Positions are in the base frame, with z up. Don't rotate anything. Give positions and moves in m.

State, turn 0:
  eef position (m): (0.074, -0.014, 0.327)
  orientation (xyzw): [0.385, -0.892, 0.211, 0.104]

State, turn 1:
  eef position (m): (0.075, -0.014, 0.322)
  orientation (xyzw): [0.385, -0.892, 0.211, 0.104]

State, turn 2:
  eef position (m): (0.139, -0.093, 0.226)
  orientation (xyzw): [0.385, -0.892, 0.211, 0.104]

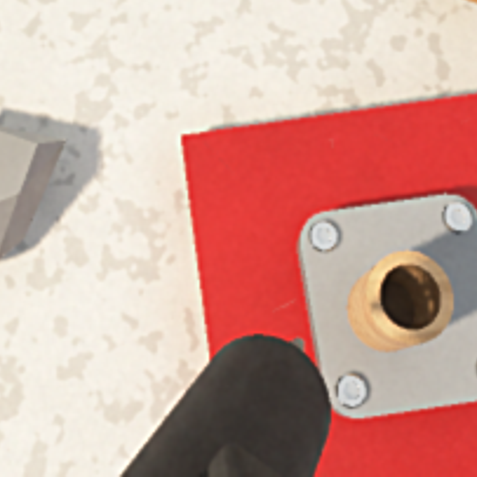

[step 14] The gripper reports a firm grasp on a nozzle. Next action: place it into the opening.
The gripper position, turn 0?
(0.074, -0.014, 0.327)

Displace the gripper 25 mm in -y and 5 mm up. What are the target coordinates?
(0.139, -0.118, 0.231)

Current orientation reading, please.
[0.385, -0.892, 0.211, 0.104]
